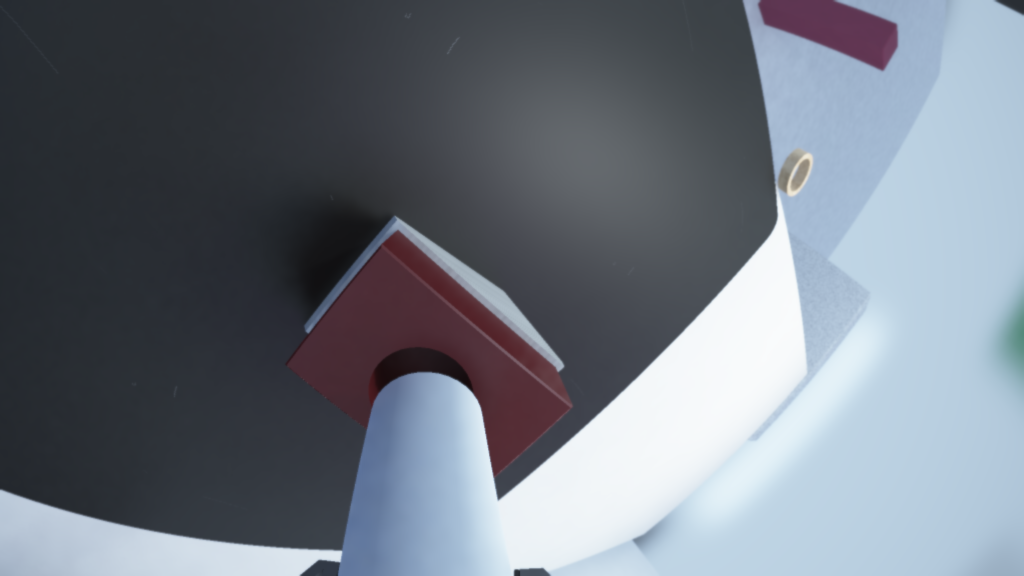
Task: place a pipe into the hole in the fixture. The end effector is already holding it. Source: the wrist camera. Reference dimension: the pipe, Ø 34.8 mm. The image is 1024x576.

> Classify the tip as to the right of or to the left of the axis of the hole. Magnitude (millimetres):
right, 3.2 mm
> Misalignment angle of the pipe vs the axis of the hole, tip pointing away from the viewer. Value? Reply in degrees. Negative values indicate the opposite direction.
-1
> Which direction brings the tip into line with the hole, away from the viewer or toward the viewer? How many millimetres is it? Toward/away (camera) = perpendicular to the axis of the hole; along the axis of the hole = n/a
toward, 2.7 mm
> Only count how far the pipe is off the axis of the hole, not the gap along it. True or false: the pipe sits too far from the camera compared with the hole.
True
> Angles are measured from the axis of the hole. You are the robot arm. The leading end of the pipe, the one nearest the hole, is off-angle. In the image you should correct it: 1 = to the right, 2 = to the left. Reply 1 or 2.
1
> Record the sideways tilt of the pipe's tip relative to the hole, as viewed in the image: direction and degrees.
Left, 3°
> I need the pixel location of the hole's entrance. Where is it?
[420, 396]
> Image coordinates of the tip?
[426, 421]
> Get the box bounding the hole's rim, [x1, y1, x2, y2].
[368, 347, 473, 439]
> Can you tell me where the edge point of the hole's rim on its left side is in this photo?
[368, 386]
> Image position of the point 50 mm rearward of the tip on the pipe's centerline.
[425, 540]
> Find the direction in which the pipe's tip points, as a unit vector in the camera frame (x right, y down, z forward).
[-0.15, -0.27, 0.95]
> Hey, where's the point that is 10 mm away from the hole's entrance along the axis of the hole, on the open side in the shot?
[417, 411]
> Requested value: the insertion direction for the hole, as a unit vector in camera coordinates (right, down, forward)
[-0.10, -0.25, 0.96]
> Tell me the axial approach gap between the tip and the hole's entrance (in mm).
10.9 mm
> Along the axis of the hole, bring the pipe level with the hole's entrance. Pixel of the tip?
[428, 404]
